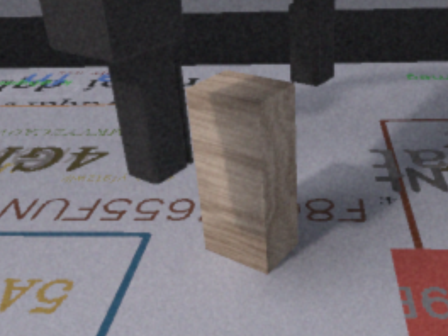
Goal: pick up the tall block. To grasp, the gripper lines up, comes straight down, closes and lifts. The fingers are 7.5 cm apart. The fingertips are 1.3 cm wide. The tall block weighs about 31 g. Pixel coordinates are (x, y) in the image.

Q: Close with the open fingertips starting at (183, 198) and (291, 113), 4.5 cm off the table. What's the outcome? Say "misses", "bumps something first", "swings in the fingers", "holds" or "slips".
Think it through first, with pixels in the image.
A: Way in: clear.
The fingers overlap it by 2.6 cm from their tips.
Width at the pads: 2.3 cm
Once gripped, the pads press on it head-on.
Weight: about 31 g
Center of mass: (246, 172), 0.0 cm horizontally from the middle of where it's gripped
The pads can hold that.
Answer: holds
